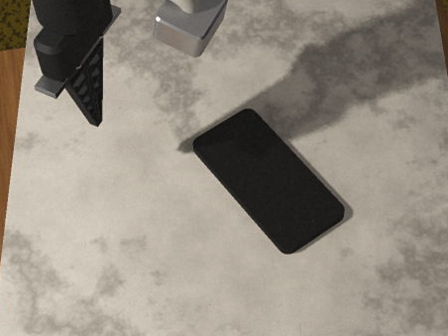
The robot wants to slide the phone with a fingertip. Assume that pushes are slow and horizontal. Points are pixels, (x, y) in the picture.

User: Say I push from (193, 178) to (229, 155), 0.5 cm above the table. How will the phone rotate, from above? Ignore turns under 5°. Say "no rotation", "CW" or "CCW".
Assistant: CW

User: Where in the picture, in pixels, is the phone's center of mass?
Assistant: (267, 178)
